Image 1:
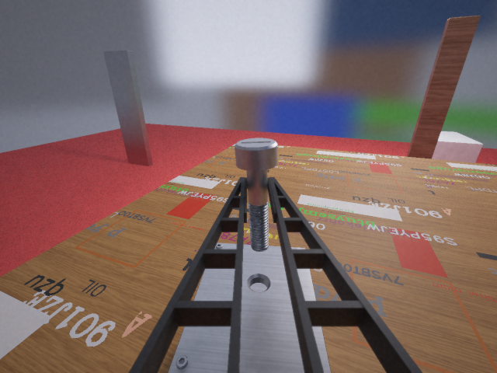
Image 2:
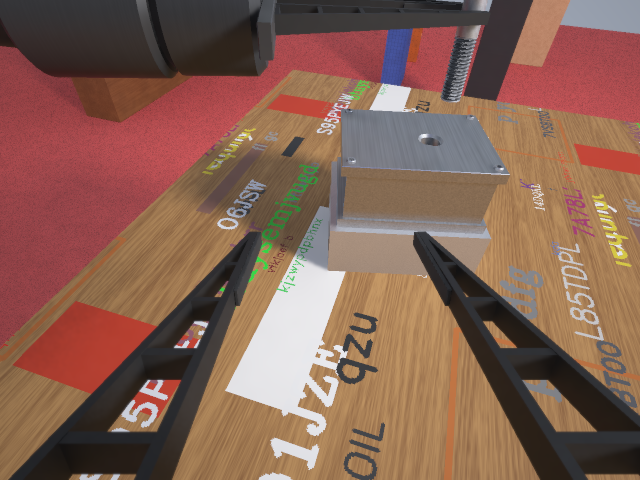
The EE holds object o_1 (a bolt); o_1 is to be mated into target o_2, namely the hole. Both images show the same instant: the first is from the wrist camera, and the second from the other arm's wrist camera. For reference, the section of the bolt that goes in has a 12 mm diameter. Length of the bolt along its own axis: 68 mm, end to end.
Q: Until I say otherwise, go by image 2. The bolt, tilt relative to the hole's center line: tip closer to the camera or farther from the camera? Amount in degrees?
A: closer, 2.7°

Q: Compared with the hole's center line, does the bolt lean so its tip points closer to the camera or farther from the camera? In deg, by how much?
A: closer, 2.7°

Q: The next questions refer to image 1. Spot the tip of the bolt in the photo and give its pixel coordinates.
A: (259, 246)

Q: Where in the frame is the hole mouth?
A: (258, 282)

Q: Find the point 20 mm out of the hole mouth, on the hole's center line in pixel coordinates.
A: (259, 259)

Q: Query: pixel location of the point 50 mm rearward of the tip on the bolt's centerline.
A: (257, 174)

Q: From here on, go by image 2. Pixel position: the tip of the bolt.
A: (449, 99)

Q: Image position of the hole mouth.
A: (430, 139)

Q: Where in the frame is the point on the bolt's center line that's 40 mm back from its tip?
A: (469, 22)

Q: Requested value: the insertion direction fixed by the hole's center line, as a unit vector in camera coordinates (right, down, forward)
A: [-0.04, 0.71, 0.70]

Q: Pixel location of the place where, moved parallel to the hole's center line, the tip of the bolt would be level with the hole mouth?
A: (438, 140)

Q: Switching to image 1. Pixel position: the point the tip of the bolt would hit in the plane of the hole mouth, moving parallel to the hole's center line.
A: (259, 276)

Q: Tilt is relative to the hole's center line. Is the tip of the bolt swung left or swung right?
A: It's swung right.

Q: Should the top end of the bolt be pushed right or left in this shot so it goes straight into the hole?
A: Right.
